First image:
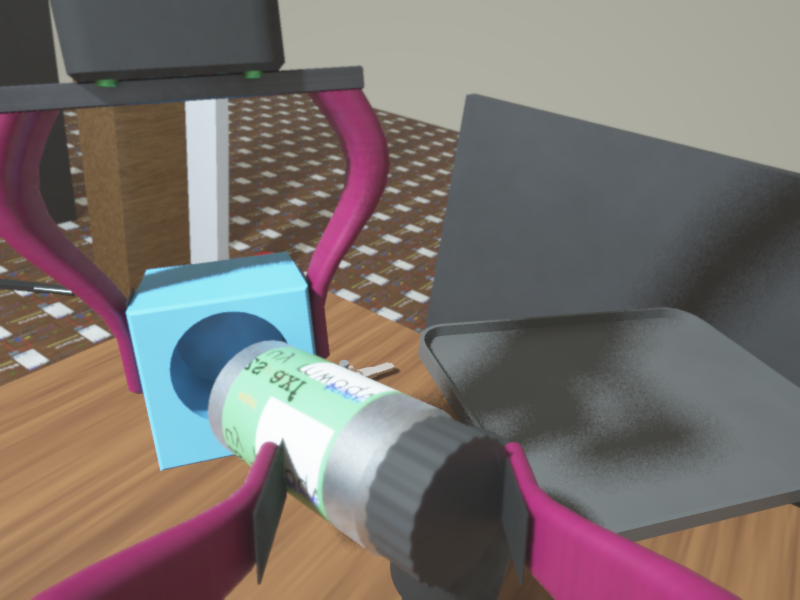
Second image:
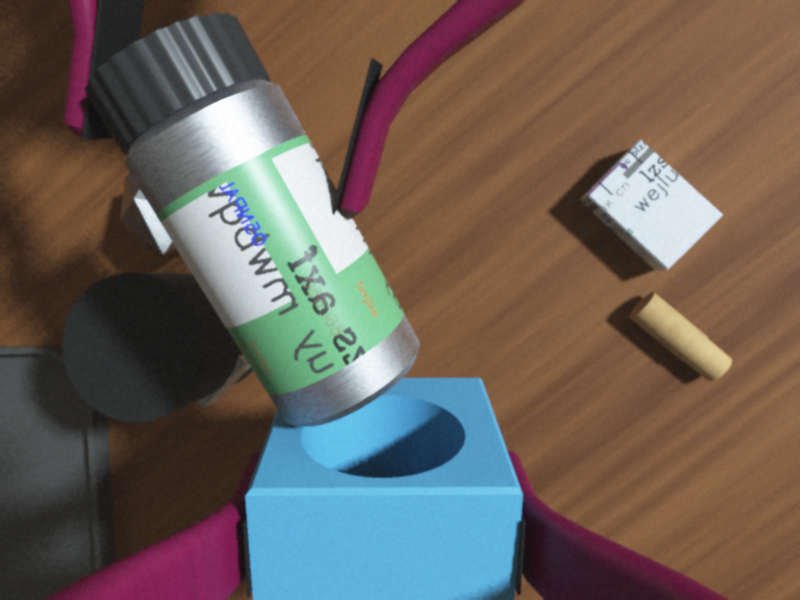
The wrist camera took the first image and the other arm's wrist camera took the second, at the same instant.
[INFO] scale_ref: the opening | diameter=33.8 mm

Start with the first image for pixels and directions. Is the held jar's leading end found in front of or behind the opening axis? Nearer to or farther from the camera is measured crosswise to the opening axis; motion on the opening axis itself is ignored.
Behind

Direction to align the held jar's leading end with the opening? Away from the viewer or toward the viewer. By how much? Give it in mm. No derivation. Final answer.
6 mm toward

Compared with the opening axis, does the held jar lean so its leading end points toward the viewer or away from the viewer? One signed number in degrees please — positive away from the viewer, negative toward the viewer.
-2.2

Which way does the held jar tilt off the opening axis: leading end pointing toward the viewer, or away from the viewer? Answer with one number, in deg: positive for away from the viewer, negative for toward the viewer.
-2.2

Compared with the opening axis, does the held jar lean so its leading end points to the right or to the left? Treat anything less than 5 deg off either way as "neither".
Left

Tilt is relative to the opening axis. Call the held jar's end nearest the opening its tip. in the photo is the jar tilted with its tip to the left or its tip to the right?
left

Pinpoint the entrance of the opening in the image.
[232, 368]

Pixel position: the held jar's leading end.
[258, 395]

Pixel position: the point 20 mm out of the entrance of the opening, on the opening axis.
[235, 396]

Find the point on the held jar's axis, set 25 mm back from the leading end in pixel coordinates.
[313, 426]

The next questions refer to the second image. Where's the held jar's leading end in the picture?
[355, 385]

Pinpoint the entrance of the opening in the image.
[383, 431]

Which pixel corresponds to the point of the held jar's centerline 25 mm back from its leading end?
[296, 283]

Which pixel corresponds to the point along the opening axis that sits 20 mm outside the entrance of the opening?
[383, 340]

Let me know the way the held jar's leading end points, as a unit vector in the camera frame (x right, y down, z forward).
[0.47, 0.86, 0.22]

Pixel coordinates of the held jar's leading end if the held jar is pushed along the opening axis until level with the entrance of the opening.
[356, 416]

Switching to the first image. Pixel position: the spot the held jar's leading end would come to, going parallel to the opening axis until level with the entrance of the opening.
[257, 385]
